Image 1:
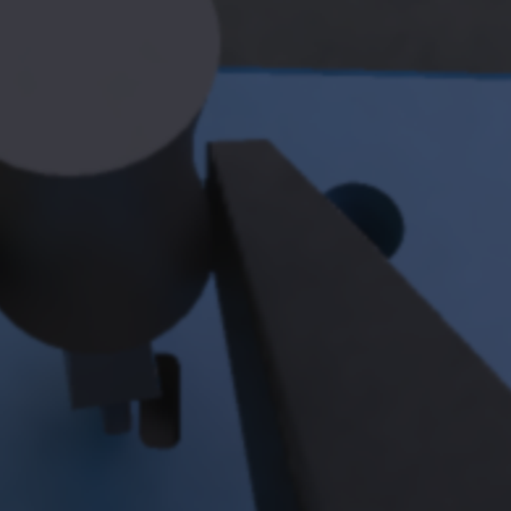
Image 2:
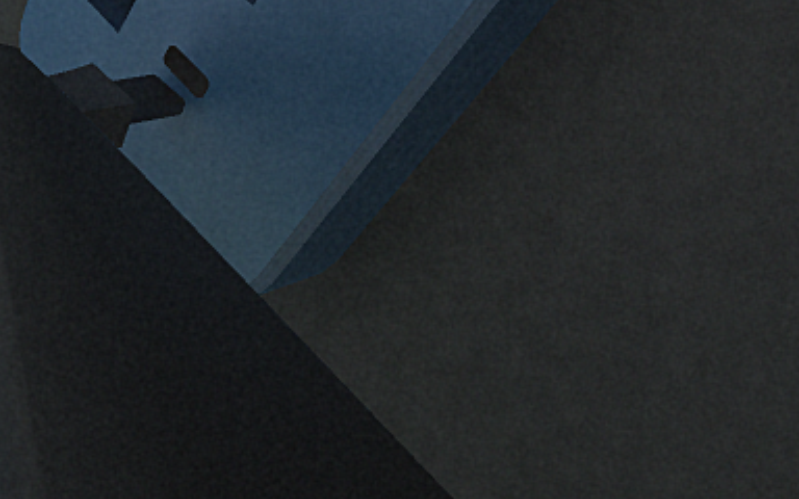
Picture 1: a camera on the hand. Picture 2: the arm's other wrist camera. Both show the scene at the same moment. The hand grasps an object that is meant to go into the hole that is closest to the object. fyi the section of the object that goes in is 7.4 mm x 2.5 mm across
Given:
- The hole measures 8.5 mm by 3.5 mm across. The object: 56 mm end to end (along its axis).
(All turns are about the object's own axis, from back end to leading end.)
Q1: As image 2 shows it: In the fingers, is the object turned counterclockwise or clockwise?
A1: Counterclockwise
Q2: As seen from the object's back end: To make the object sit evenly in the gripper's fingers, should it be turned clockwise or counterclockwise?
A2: Clockwise
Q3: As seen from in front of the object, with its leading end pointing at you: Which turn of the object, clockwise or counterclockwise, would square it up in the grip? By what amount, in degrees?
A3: Counterclockwise, 5°
